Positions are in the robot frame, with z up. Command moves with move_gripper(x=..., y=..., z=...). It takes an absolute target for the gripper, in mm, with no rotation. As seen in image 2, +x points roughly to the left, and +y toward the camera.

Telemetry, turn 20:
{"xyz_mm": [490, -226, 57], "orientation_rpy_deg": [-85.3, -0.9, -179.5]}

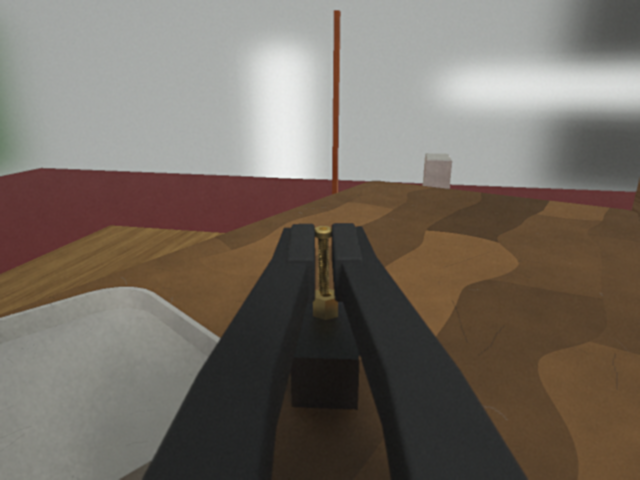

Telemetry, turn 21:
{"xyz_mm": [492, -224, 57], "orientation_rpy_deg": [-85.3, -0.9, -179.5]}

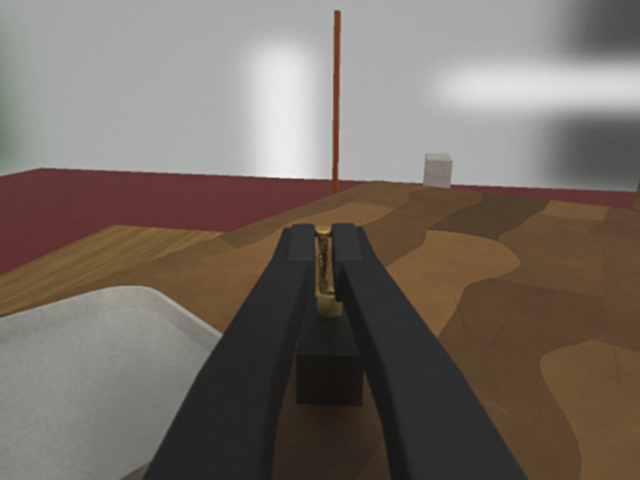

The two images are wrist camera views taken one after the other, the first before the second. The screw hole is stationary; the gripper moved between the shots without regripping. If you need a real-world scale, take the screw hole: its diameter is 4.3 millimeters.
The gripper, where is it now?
[492, -224, 57]
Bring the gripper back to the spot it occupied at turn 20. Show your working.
Now at [492, -224, 57]
Move by [-2, -2, 0]
x: 492 - 2 = 490
y: -224 - 2 = -226
z: 57 + 0 = 57
Answer: move_gripper(x=490, y=-226, z=57)
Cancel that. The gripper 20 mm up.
move_gripper(x=492, y=-224, z=77)
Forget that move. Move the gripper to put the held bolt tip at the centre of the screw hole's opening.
move_gripper(x=489, y=-239, z=50)
